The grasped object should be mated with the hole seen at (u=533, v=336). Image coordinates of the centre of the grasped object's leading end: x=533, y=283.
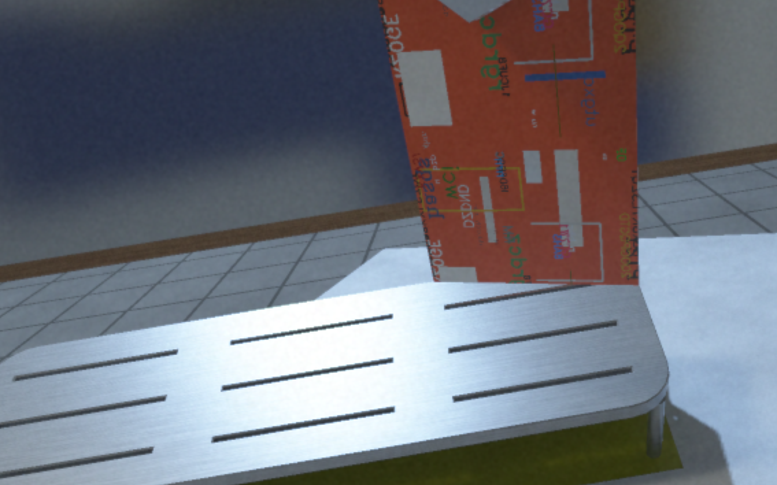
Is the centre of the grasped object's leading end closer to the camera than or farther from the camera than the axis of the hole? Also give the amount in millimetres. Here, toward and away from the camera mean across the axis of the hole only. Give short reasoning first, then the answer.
Tip at x=533, y=283, hole at x=533, y=336
Gap along the axis ≈ 43.5 mm
Pushed straight in, it lands at x=545, y=388
Its miss has a component of 52.9 px closer to the camera
Scale that way ≈ 2.42 px/mm
Offset = 52.9 / 2.42 = 21.9 mm
Final answer: Closer, 21.9 mm
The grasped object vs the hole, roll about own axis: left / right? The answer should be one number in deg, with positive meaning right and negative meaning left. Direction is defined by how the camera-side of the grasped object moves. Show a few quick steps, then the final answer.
Across its tip, its midline runs from x=439, y=281 to x=633, y=284
Matched to the hole, that would run from x=435, y=297 to x=630, y=268
So it's rolled about 18° left
Final answer: -18
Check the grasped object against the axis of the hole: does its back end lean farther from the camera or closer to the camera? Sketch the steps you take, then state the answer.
Tip at x=533, y=283
50 mm back along its center line: x=511, y=87
If it were straight, that would be at x=513, y=107
The difference has a component of 25.1 px farther from the camera
At about 2.36 px/mm, that's 25.1 / 2.36 = 10.6 mm
Its back end leans asin(10.6 / 50) = 12° that way, so its tip points closer to the camera
Final answer: Farther
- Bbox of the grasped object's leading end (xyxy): [438, 280, 633, 285]
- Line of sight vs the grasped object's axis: 59°
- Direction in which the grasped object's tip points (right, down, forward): [0.11, 0.82, 0.57]
